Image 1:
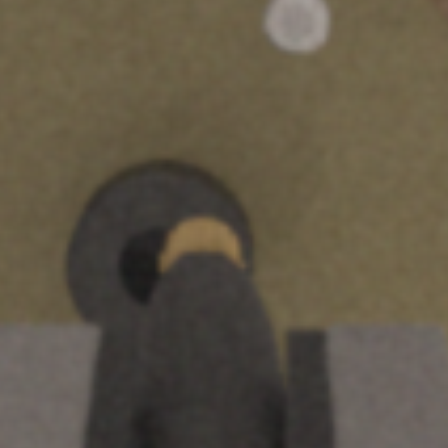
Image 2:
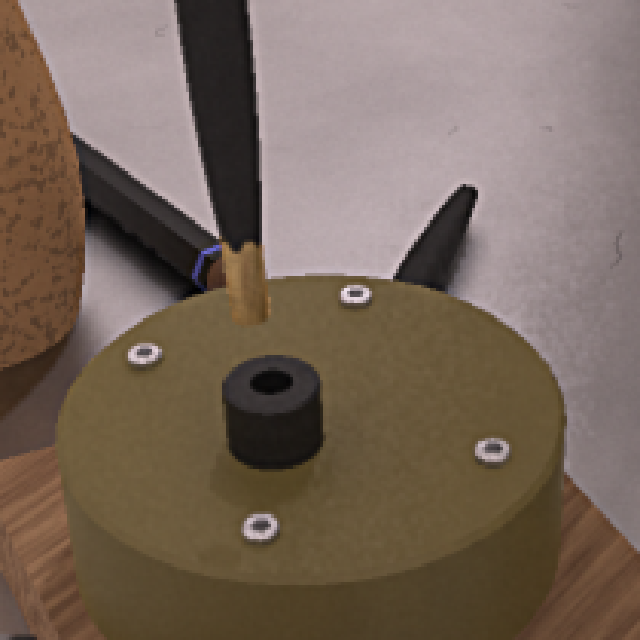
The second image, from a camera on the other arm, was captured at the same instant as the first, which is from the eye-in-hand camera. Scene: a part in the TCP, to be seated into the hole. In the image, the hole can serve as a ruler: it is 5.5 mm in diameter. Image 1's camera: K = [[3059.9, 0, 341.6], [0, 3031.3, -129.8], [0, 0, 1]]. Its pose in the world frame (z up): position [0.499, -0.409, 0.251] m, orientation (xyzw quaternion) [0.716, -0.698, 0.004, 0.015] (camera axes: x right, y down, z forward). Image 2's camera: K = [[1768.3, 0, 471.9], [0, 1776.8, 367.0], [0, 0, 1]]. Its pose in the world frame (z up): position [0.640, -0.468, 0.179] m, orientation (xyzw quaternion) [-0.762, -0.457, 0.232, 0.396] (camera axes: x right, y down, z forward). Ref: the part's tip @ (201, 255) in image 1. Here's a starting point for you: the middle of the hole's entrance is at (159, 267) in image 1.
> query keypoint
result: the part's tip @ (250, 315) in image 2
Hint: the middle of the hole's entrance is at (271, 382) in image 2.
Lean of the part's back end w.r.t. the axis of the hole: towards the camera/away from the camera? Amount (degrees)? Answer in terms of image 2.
1.5° away
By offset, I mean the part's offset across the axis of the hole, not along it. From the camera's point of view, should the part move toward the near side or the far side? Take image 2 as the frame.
Toward the far side.
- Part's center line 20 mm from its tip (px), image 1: (205, 320)
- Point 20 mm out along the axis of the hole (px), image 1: (147, 316)
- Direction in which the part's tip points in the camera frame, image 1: [-0.06, -0.06, 1.00]
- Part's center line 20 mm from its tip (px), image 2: (232, 167)
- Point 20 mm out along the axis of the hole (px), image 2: (261, 245)
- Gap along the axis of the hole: 13 mm
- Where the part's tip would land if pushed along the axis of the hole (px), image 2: (257, 399)
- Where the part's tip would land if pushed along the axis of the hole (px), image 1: (205, 228)
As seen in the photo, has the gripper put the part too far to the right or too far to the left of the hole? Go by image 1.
It has put it too far to the right.
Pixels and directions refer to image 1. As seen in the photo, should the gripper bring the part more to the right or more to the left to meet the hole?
It should bring it more to the left.
